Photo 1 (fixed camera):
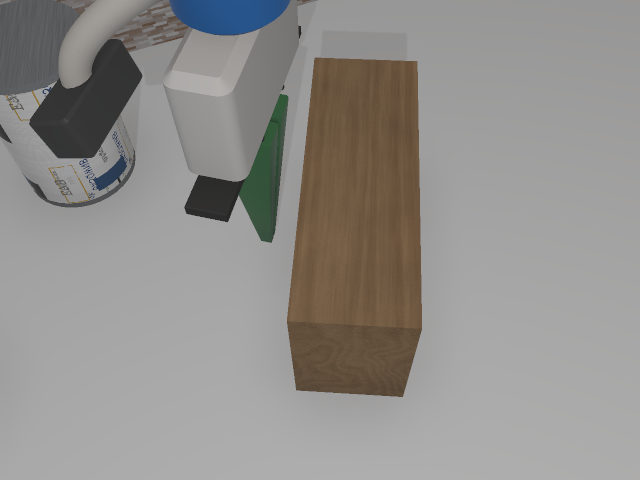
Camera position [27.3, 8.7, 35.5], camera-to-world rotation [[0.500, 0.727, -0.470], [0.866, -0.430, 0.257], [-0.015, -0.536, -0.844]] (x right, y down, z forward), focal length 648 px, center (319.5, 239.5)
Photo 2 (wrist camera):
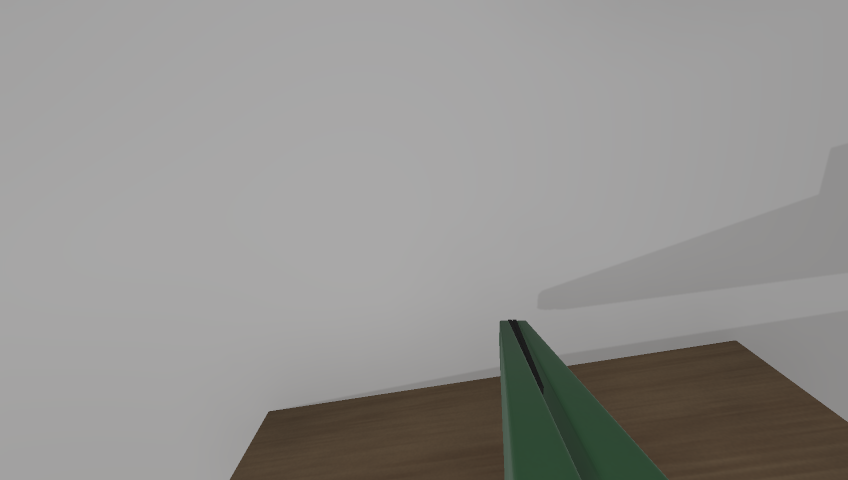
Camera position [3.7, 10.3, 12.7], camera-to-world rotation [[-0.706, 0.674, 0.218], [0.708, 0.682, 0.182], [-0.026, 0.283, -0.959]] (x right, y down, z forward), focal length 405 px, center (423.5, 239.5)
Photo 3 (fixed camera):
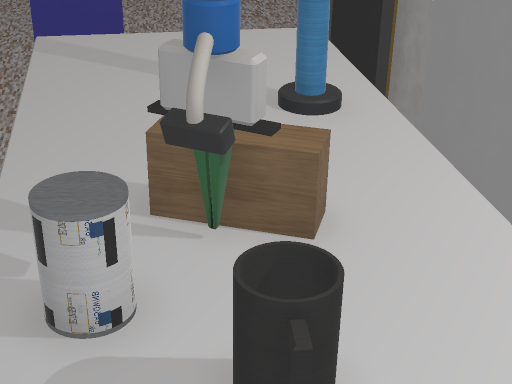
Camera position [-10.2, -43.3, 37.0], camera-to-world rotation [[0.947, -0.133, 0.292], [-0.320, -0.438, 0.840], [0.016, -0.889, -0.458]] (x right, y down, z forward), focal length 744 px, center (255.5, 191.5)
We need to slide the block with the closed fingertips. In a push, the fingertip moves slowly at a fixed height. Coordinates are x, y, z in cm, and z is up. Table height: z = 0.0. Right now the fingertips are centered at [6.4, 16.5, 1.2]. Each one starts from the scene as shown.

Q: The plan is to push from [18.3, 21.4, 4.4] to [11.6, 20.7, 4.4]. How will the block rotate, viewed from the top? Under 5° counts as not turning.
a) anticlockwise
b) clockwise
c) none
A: b

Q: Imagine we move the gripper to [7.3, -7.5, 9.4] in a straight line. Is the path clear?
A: No.

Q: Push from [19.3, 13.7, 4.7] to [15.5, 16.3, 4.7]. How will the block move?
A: It slides along with almost no turn.

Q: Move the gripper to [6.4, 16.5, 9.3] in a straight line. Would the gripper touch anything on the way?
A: No.

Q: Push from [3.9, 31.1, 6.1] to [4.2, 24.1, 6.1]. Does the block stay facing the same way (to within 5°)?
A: No.

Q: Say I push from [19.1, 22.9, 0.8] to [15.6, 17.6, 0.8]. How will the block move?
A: It slides, and turns clockwise by about 20° (seen from above).

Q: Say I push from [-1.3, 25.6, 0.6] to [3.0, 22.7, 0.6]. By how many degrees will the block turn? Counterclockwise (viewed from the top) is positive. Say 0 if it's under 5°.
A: 0

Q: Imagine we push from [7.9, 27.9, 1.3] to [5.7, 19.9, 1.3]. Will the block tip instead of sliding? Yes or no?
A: No

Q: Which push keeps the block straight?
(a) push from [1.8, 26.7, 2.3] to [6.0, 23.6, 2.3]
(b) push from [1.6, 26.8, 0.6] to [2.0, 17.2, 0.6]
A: (a)

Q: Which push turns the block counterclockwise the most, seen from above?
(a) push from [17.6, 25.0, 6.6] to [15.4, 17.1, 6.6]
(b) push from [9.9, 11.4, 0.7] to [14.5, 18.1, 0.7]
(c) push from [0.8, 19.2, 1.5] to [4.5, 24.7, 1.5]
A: (b)

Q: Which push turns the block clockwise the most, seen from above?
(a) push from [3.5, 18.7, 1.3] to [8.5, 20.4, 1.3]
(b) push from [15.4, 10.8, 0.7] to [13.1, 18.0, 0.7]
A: (a)
